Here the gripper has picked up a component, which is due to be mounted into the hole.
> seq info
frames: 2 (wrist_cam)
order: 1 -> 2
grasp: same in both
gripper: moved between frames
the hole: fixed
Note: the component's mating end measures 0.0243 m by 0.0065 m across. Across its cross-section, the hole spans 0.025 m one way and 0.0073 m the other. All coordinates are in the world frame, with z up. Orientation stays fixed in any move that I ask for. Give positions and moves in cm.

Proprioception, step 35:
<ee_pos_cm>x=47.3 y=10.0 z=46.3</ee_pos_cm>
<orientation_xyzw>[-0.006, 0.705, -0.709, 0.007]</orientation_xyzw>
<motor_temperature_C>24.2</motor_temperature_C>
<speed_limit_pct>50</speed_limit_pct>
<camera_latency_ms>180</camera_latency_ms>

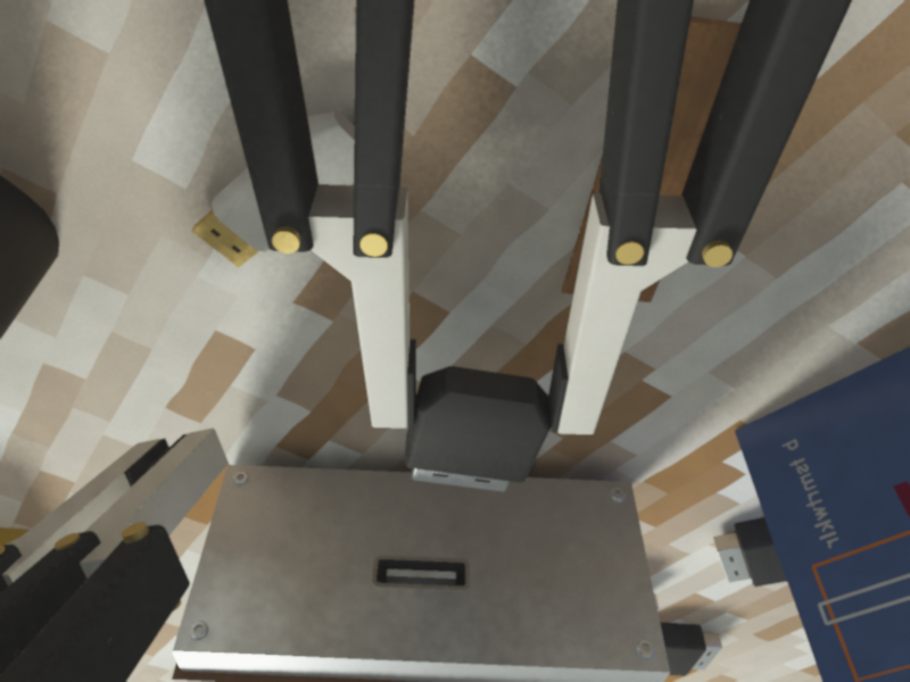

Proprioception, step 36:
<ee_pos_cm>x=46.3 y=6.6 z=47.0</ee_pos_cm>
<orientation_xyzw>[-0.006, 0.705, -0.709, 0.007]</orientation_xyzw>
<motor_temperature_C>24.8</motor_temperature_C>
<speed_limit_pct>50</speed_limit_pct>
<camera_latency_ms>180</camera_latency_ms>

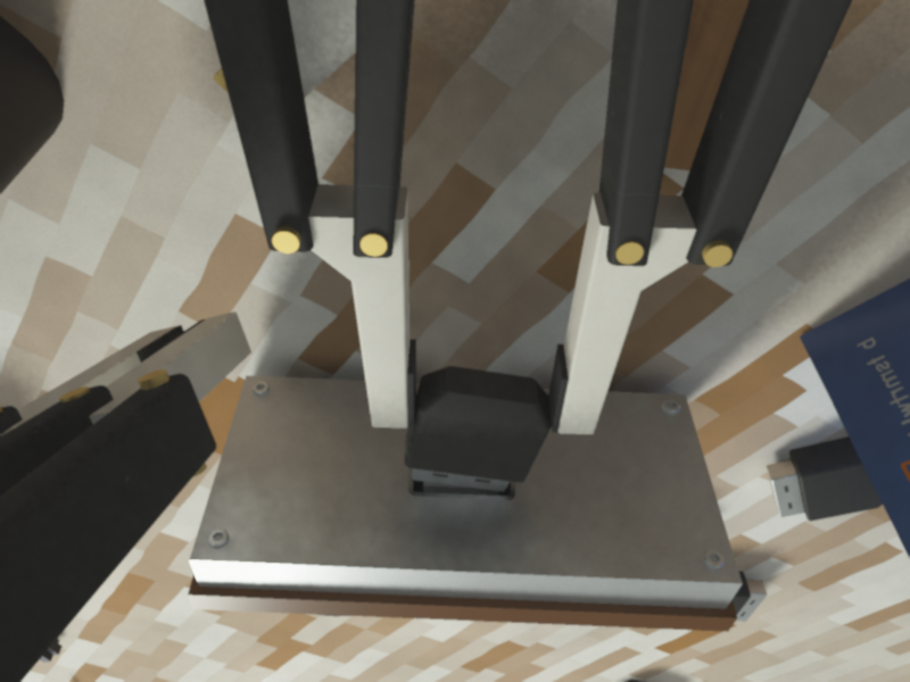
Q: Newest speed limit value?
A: 50%
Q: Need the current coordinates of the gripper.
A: x=46.3 y=6.6 z=47.0
